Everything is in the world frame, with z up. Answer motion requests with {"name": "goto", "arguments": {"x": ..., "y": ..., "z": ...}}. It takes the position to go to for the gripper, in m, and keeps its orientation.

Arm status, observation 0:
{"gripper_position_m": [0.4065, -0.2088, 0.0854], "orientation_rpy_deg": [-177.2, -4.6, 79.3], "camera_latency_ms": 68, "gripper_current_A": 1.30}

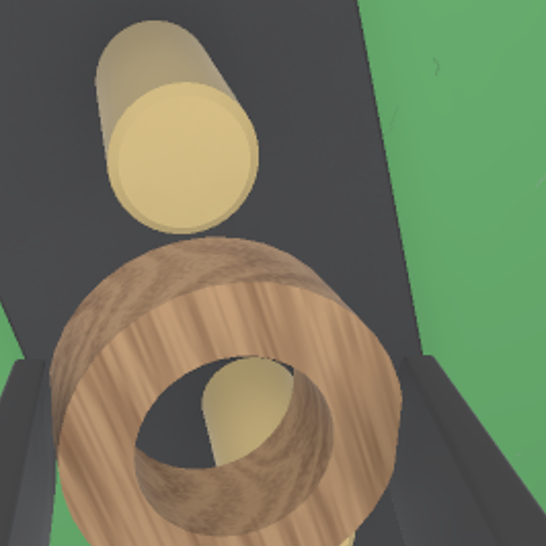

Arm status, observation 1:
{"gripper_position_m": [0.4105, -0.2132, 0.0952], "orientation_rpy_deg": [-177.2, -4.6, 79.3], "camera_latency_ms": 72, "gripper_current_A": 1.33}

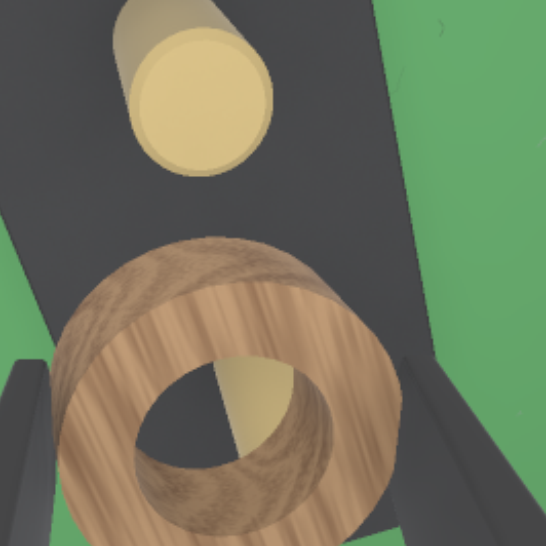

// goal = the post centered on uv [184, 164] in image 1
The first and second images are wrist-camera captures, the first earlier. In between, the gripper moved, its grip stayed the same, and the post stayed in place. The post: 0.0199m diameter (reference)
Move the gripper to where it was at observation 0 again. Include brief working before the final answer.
Now at [0.4105, -0.2132, 0.0952]
Move by [-0.0040, 0.0044, -0.0098]
x: 0.4105 - 0.0040 = 0.4065
y: -0.2132 + 0.0044 = -0.2088
z: 0.0952 - 0.0098 = 0.0854
=> {"name": "goto", "arguments": {"x": 0.4065, "y": -0.2088, "z": 0.0854}}
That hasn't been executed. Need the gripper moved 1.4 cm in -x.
{"name": "goto", "arguments": {"x": 0.3965, "y": -0.2132, "z": 0.0952}}
